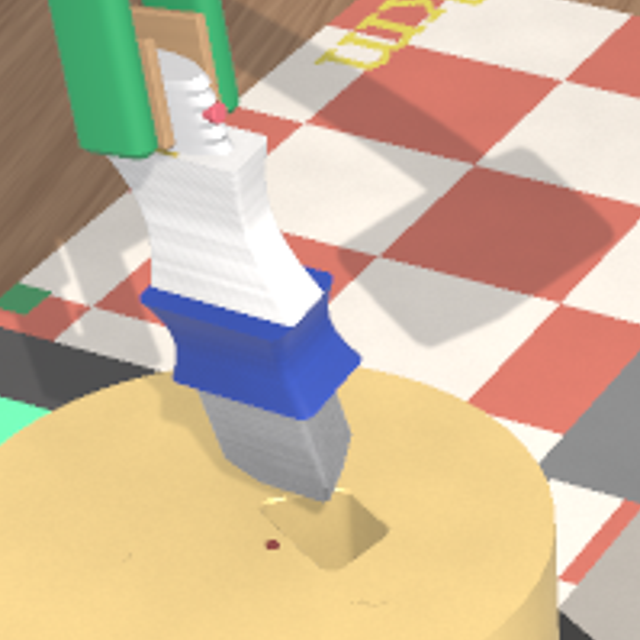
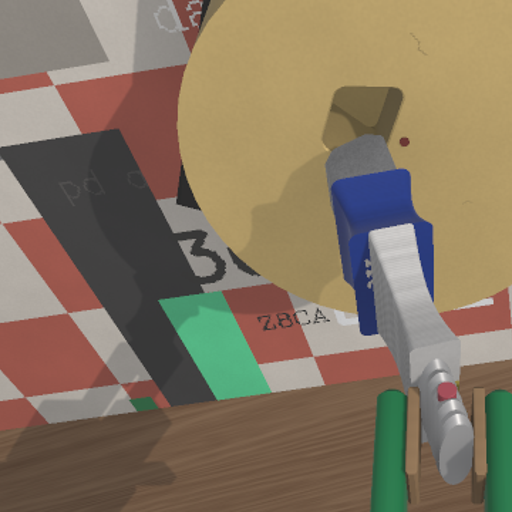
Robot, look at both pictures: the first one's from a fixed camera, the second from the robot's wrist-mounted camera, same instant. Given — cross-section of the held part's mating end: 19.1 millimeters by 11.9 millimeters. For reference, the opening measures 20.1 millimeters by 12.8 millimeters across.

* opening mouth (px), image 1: x=330, y=523
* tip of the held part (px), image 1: x=306, y=473
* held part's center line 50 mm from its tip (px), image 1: x=199, y=194
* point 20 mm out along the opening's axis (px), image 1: x=319, y=404
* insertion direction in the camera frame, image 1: [-0.01, 0.74, 0.67]
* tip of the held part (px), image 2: x=352, y=165
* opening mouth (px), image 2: x=359, y=127
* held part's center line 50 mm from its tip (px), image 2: x=419, y=350
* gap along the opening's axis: 6 mm
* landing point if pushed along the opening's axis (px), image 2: x=352, y=150
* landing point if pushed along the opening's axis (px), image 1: x=309, y=505

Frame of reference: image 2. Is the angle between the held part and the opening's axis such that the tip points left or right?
left

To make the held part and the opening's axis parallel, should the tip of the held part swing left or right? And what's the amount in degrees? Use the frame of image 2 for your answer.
right, 13.7 deg

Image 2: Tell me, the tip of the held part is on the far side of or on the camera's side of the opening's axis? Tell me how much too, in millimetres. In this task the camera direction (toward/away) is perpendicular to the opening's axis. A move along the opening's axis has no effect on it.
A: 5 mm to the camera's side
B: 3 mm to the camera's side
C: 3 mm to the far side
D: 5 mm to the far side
D

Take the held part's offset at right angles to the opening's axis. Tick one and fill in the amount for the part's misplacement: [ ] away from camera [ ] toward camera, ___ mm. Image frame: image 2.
Away from camera, 5 mm

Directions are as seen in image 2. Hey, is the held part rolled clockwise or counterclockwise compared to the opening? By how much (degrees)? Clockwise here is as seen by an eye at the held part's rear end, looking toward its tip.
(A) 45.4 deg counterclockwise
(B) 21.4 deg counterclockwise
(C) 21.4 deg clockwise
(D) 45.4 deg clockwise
B

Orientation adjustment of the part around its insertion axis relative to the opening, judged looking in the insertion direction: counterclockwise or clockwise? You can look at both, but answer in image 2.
clockwise

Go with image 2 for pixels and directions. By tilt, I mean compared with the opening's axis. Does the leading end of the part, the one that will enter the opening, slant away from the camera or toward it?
toward

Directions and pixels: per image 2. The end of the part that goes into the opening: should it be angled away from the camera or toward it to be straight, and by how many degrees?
Away from the camera, 3.2°
